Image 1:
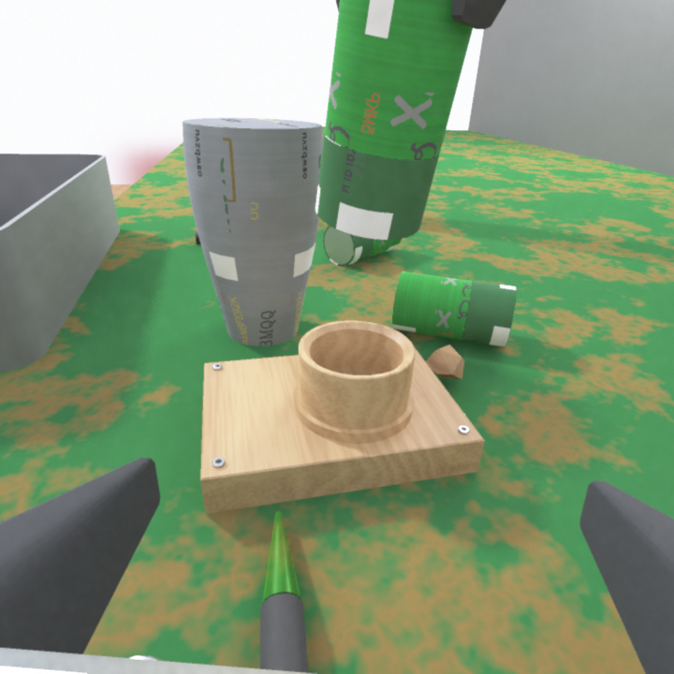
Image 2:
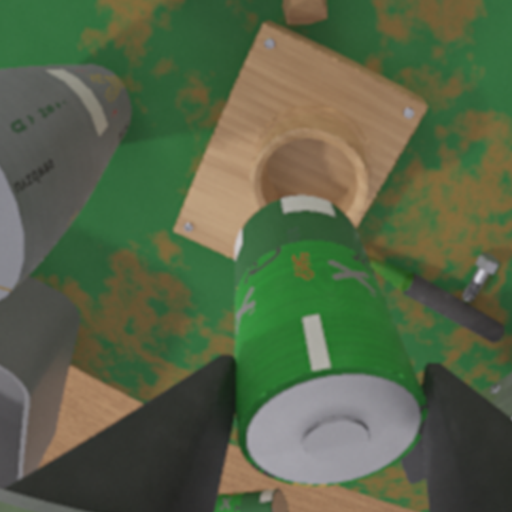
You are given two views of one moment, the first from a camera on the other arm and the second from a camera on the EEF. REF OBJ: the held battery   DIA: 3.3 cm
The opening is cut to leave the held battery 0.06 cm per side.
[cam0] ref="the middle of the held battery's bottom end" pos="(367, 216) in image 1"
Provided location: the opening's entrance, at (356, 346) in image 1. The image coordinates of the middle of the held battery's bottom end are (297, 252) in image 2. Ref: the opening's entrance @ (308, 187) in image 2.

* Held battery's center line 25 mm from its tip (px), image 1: (384, 132)
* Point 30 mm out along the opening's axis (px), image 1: (362, 266)
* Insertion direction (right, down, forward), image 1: [-0.04, 0.88, 0.48]
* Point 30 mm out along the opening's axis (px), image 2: (302, 227)
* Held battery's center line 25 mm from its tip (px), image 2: (309, 309)
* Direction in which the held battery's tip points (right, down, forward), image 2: [-0.11, -0.46, 0.88]
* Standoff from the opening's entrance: 46 mm
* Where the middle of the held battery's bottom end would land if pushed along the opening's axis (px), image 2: (308, 184)
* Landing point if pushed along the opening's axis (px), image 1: (359, 345)
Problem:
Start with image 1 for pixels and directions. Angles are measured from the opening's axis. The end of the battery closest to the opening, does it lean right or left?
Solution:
It leans left.
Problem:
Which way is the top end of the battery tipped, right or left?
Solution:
It's tipped right.
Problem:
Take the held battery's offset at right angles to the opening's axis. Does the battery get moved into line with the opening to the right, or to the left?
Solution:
left
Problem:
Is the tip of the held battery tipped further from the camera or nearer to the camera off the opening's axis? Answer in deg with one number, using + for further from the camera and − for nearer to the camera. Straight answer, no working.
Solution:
8
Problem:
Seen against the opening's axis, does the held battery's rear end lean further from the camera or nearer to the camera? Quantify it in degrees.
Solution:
8 deg nearer
